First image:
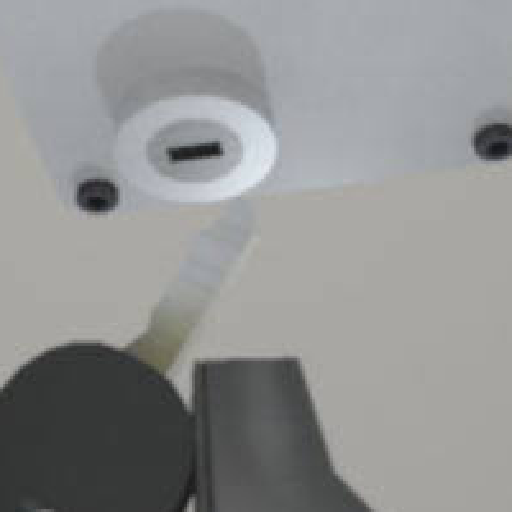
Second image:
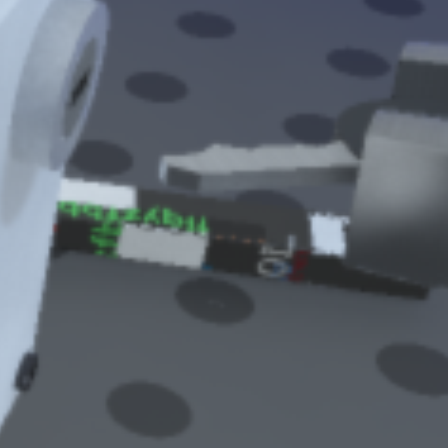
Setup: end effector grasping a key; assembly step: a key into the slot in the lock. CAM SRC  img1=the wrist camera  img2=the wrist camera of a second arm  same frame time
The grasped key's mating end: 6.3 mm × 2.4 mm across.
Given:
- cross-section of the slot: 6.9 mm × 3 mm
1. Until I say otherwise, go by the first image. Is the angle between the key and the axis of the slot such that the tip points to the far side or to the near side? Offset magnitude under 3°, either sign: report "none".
near side

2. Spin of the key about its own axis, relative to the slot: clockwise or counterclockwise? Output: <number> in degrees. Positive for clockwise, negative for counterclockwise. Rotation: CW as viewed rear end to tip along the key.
3

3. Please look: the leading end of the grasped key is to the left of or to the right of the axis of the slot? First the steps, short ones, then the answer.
Tip at [245, 203], slot at [195, 152]
Gap along the axis ≈ 12.0 mm
Pushed straight in, it lands at [238, 122]
Its miss has a component of 45.2 px right
Scale that way ≈ 8.09 px/mm
Offset = 45.2 / 8.09 = 5.6 mm
=> right

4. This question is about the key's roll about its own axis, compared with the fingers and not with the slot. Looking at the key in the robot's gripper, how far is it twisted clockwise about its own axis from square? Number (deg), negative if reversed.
-11

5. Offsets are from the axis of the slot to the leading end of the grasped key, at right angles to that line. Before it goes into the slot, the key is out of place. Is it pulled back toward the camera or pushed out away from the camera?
Pulled back

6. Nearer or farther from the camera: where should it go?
farther

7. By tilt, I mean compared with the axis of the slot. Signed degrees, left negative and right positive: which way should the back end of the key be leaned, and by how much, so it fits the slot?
+33°
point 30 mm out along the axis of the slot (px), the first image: [202, 384]
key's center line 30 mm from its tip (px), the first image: [88, 449]
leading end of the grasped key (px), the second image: [163, 170]
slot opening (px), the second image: [79, 88]
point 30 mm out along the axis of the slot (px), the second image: [352, 152]
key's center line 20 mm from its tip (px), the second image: [337, 160]
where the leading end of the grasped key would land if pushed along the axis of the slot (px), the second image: [58, 143]

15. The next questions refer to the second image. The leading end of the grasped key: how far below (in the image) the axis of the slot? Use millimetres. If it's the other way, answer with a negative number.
6.9

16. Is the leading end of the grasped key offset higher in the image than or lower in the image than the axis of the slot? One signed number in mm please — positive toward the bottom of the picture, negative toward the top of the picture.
6.9
